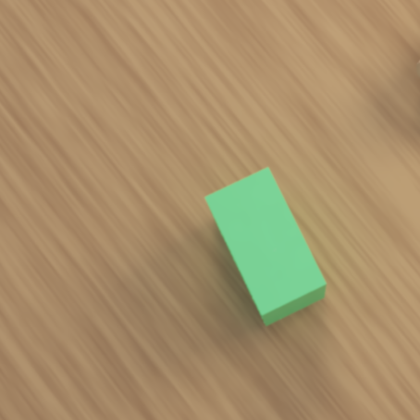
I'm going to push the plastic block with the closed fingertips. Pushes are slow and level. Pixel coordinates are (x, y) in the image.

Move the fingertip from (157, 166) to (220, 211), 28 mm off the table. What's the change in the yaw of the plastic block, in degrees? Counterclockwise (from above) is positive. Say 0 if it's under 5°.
0
